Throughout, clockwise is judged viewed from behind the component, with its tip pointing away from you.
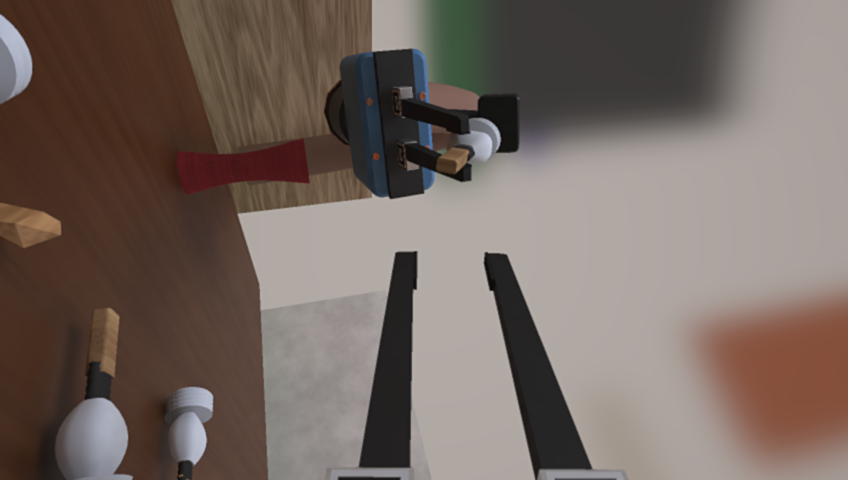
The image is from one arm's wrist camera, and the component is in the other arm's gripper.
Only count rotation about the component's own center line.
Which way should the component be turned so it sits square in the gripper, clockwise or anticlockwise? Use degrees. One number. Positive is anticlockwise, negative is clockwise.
-10
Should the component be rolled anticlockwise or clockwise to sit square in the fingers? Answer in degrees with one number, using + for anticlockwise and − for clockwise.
-10
